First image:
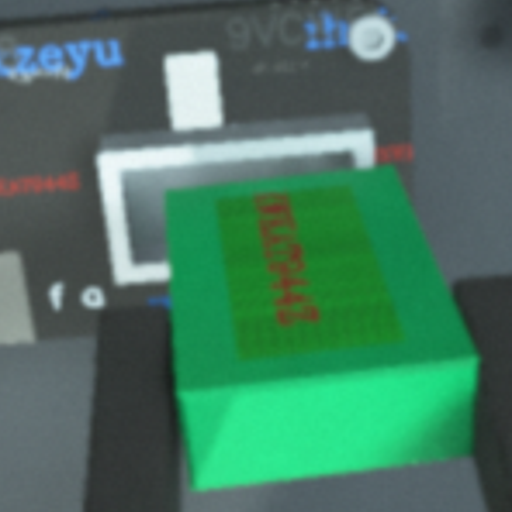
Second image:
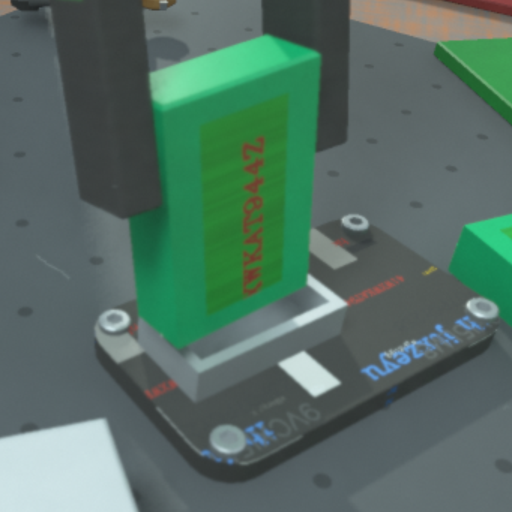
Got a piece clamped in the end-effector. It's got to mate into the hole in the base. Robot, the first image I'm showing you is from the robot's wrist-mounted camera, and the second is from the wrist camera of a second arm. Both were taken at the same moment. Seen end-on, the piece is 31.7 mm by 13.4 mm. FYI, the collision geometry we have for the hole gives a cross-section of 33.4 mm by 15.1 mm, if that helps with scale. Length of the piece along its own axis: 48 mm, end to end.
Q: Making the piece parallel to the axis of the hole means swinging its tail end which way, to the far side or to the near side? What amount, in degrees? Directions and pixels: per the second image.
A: 2 deg to the near side
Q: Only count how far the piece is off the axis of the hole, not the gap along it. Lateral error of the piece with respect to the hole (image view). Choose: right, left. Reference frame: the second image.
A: Left
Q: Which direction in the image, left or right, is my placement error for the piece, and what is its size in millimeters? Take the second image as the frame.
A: Left, 4 mm
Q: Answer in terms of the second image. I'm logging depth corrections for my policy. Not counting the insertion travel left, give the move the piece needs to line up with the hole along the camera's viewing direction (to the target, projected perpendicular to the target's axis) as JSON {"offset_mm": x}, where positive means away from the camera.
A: {"offset_mm": 4}
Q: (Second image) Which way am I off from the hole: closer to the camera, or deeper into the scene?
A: Closer to the camera.
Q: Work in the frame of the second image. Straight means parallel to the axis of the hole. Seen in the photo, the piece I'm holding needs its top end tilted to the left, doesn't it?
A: No
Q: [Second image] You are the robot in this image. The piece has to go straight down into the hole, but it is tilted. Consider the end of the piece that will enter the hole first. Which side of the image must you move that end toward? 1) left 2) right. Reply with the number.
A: 1
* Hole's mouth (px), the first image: [241, 208]
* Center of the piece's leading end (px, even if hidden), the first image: [281, 217]
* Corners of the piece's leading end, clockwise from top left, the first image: [168, 191], [387, 167], [389, 242], [178, 266]
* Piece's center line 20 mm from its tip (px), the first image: [299, 292]
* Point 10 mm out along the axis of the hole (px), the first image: [242, 236]
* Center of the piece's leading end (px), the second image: [223, 303]
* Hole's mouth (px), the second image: [244, 308]
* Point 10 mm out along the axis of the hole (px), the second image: [250, 269]
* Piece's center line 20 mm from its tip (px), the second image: [221, 215]
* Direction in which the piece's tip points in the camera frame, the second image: [0.09, 0.78, 0.62]
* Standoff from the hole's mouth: 4 mm
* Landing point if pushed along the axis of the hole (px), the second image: [221, 317]
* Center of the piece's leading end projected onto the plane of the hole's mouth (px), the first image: [280, 208]
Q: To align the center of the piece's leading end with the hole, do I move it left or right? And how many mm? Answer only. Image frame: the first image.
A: 6 mm left
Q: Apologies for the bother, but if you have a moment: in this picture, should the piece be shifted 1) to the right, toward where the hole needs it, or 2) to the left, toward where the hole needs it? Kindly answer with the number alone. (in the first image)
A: 2
